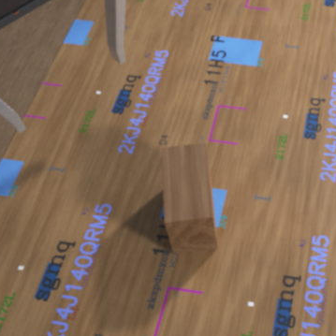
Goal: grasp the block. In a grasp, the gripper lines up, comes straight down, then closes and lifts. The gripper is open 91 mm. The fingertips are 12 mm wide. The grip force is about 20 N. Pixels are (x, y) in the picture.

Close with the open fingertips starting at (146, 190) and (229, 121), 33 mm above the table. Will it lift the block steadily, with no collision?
No.
